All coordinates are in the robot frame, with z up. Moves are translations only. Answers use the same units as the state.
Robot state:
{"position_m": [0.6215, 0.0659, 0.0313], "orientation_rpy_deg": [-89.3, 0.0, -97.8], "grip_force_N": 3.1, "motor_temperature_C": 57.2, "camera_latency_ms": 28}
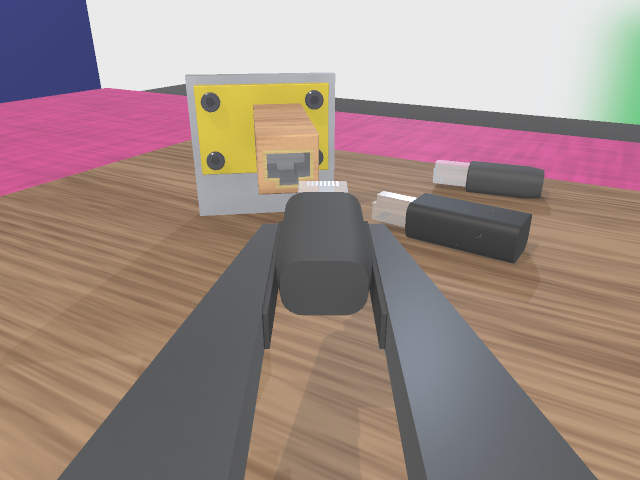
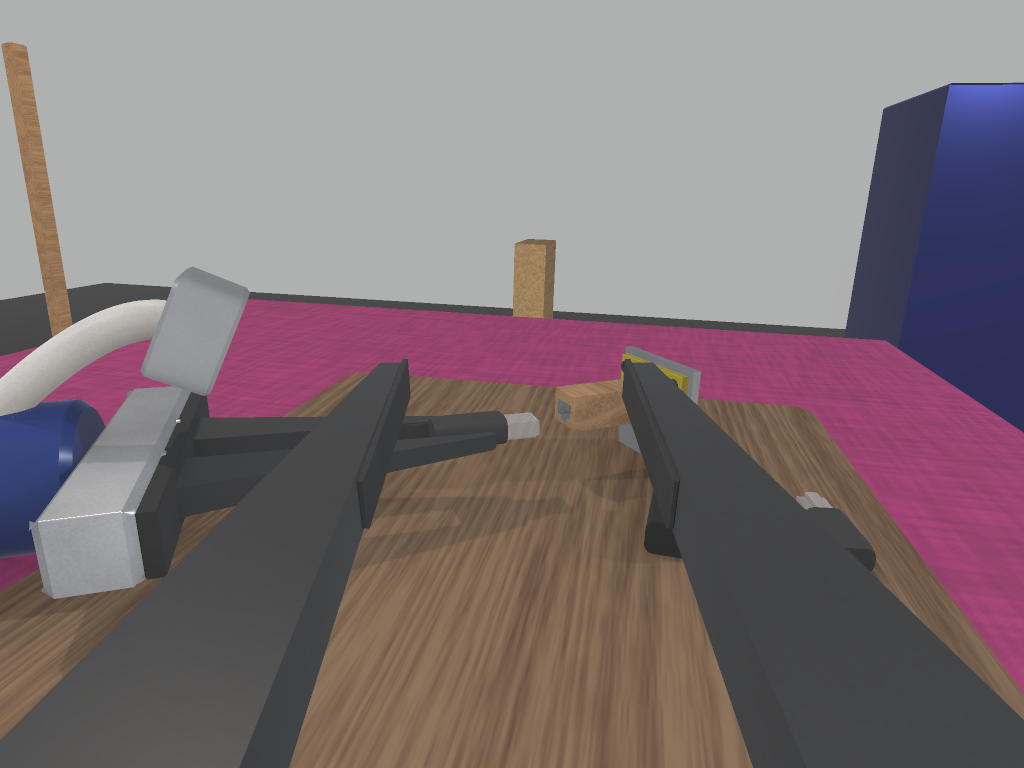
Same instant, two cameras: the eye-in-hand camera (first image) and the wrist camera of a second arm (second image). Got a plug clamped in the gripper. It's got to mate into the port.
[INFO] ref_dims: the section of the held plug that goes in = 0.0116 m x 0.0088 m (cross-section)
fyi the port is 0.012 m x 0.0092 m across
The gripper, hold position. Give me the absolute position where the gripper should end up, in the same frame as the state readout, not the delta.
[0.6215, 0.0659, 0.0313]
